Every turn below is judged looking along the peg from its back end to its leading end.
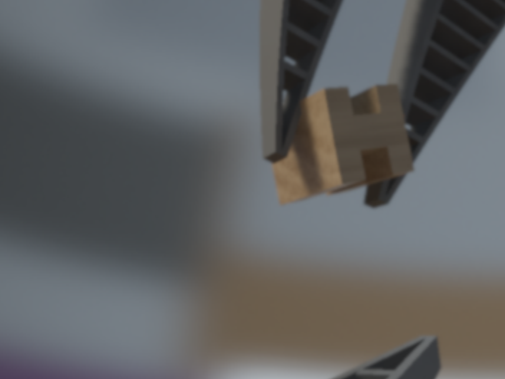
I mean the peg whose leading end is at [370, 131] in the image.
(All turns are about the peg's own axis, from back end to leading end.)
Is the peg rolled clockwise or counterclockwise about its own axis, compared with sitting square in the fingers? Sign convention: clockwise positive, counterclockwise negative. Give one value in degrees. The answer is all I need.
30

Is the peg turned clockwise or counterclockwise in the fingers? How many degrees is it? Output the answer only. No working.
30° clockwise
